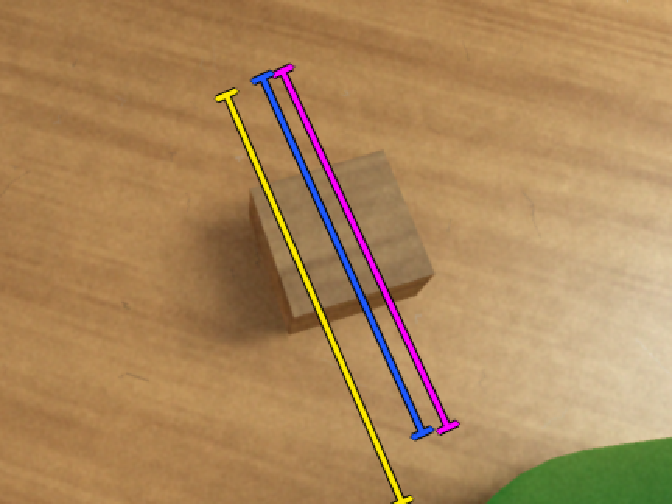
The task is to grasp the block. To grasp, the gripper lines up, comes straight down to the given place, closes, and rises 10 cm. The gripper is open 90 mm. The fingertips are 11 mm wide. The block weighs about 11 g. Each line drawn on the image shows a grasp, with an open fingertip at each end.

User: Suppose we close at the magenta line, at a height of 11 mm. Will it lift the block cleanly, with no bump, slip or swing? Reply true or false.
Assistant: true
